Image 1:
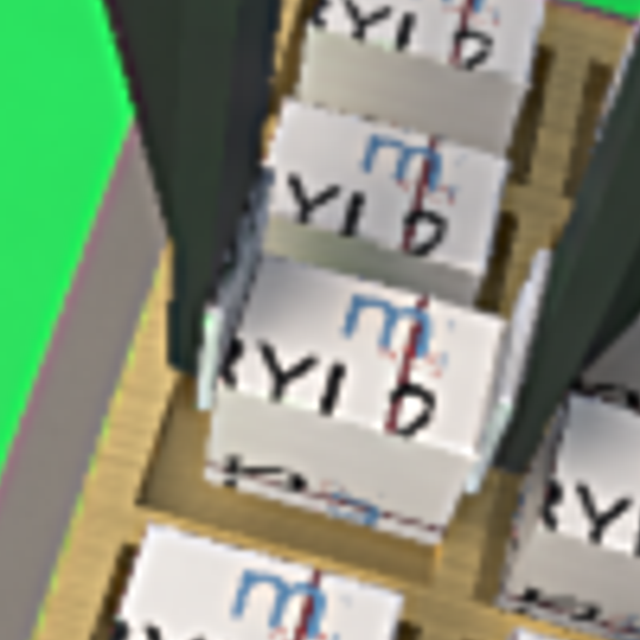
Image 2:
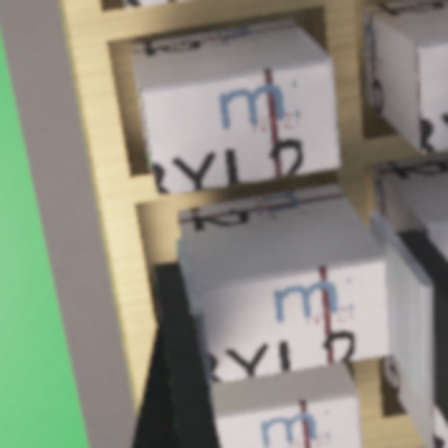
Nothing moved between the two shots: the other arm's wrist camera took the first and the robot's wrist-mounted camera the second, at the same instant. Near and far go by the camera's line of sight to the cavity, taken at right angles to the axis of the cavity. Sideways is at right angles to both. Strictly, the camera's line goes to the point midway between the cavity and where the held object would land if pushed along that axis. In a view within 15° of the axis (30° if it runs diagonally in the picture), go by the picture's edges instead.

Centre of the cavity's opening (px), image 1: [308, 454]
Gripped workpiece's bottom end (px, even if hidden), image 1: [338, 449]
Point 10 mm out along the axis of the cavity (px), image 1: [318, 413]
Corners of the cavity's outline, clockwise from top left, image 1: [191, 328], [475, 407], [431, 590], [133, 505]
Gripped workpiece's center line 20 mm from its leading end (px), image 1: [361, 366]
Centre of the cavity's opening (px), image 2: [243, 248]
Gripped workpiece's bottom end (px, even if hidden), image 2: [260, 239]
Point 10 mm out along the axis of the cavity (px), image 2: [255, 280]
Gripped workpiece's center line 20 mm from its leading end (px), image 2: [289, 307]
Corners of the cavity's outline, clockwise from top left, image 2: [133, 202], [337, 169], [347, 292], [154, 323]
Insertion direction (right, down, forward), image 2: [-0.04, -0.30, 0.95]
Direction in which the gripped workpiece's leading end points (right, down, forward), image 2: [-0.05, -0.32, 0.95]
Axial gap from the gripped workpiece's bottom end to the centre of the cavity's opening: 0 mm
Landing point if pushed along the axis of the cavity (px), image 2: [260, 238]
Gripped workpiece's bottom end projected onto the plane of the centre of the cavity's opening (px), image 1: [338, 451]

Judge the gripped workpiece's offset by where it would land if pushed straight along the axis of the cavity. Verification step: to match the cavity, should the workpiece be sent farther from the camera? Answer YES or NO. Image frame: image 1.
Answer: NO
